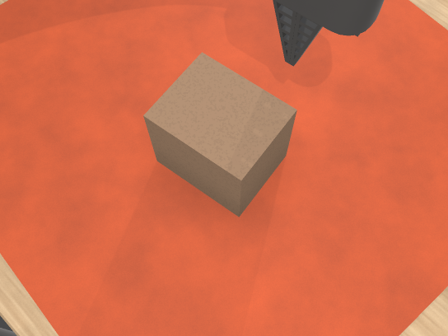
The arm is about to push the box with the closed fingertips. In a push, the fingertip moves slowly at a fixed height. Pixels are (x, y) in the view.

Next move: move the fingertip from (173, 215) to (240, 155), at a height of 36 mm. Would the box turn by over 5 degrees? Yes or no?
Yes
